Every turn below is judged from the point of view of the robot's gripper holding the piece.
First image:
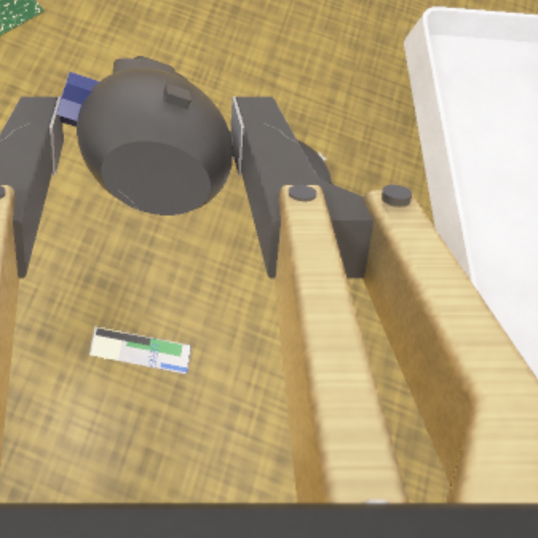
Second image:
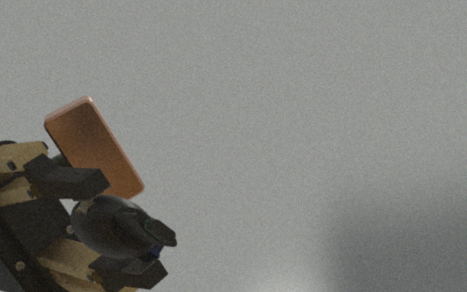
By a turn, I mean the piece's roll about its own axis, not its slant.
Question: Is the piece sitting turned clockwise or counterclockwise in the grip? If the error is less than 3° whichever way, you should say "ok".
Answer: clockwise

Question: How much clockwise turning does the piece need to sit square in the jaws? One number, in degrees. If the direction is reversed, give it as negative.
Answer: -19.9
